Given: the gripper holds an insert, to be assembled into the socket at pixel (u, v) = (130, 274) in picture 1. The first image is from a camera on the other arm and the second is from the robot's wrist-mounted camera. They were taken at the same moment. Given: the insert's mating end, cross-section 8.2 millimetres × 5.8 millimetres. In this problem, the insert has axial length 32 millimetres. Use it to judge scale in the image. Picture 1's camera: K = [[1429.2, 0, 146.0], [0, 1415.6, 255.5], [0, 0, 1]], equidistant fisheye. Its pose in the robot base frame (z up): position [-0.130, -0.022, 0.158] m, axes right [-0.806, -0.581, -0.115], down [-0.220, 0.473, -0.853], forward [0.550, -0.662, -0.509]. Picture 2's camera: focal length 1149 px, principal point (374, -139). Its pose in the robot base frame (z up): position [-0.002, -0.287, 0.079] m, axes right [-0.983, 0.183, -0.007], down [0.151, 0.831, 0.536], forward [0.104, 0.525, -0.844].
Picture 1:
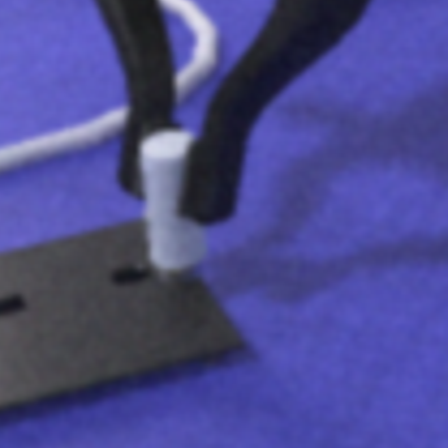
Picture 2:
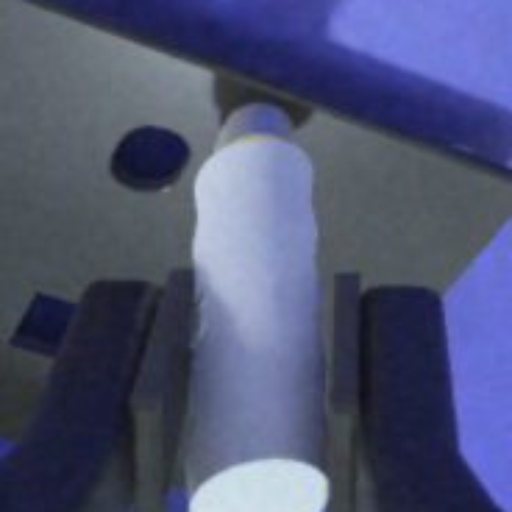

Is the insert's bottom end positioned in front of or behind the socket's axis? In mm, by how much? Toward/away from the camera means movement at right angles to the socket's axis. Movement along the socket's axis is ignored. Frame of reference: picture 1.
In front, 4.5 mm

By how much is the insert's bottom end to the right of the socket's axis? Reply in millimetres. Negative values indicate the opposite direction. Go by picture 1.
10.0

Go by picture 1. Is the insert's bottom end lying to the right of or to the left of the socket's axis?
Right

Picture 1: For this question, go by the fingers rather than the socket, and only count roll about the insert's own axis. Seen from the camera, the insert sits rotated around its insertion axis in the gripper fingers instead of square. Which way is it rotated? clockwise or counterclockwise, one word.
clockwise

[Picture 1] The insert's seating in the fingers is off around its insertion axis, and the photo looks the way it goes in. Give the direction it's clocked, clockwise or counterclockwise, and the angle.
clockwise, 23°

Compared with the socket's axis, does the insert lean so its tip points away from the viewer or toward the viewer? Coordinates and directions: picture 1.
Away

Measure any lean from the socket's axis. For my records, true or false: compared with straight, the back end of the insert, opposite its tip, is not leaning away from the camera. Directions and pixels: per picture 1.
True
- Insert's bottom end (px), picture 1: (180, 274)
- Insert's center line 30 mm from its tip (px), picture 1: (170, 151)
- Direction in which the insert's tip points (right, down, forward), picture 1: [0.08, 0.79, 0.60]
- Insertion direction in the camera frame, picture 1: [0.12, 0.85, 0.51]
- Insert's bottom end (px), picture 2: (253, 133)
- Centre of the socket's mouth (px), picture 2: (149, 160)
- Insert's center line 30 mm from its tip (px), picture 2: (259, 477)
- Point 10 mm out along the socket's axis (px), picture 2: (129, 250)
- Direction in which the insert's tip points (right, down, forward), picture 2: [-0.10, -0.58, 0.81]
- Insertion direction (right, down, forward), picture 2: [0.01, -0.54, 0.84]
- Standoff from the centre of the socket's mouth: 1.2 mm
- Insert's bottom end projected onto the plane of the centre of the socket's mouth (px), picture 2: (254, 123)
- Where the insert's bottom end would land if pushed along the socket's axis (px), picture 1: (180, 279)

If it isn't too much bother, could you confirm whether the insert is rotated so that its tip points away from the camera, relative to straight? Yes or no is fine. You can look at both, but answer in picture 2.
No
